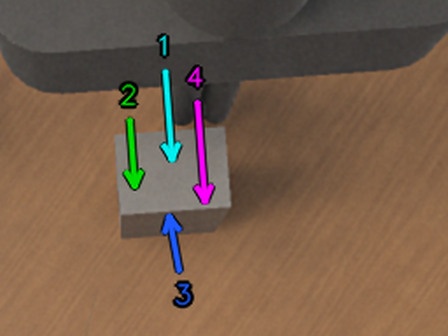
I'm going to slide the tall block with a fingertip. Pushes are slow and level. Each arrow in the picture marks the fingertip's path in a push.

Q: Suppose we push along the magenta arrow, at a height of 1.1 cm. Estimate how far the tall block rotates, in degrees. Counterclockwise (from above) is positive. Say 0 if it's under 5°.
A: -48
